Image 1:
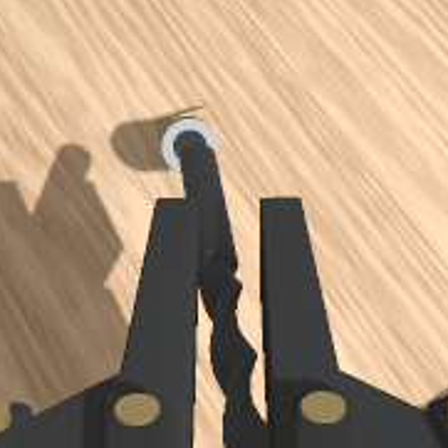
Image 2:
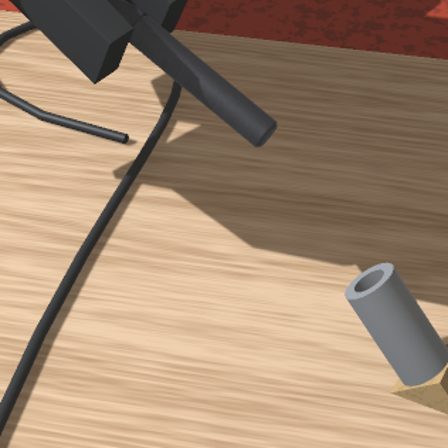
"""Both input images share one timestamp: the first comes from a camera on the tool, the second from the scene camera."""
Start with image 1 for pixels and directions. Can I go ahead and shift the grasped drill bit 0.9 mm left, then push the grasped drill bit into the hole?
Not yet. Swing the grasped drill bit's rear end 4° left and 26° up in the image, pivoting on its leading end. Then make that move, and push it straight in.
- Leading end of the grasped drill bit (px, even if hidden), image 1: [197, 157]
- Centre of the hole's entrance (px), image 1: [189, 146]
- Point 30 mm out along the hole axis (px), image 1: [191, 156]
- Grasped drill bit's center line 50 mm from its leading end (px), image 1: [232, 349]
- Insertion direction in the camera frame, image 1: [-0.05, -0.09, 0.99]
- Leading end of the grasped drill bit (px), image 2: [268, 136]
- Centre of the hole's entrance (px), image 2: [369, 280]
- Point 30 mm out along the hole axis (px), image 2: [282, 149]
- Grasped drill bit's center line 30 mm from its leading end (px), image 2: [142, 32]
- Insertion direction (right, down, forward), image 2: [0.53, 0.82, 0.20]
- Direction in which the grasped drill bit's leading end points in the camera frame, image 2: [0.77, 0.62, -0.12]
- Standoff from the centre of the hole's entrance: 33.5 mm
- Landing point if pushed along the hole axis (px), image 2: [366, 283]
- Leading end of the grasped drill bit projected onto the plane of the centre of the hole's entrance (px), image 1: [194, 147]
